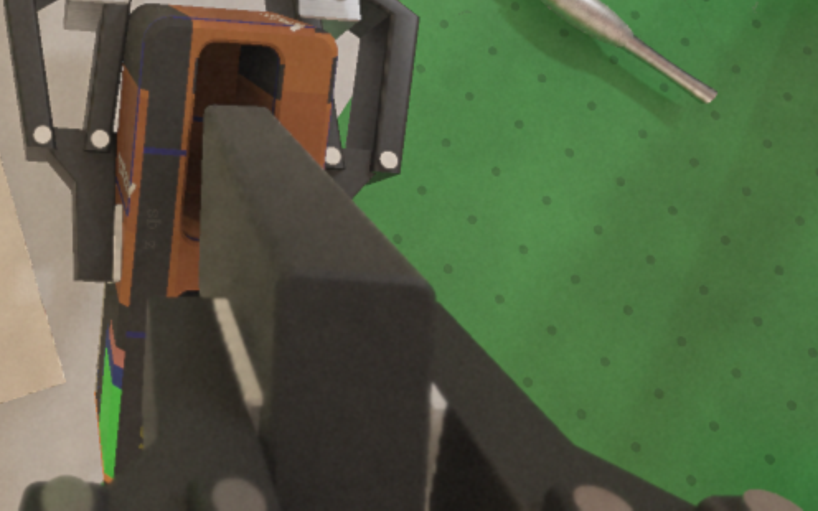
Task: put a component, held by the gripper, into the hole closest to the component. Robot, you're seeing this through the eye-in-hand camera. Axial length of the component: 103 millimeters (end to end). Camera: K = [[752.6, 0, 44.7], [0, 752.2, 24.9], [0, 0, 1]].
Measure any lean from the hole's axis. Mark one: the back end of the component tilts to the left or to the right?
left

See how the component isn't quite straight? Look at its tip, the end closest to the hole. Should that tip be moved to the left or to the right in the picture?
Left

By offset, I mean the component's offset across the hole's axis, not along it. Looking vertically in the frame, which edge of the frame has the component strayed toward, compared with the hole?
The bottom edge

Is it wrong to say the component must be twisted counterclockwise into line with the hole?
Yes

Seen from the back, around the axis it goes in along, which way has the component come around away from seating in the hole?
Counterclockwise

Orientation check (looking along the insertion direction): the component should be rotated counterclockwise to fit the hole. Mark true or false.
False

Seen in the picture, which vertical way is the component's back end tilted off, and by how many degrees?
Up, 3°

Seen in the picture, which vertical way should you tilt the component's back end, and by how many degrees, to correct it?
Down, 3°

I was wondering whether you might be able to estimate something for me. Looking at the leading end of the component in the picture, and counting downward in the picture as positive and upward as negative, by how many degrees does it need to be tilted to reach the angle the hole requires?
-3°
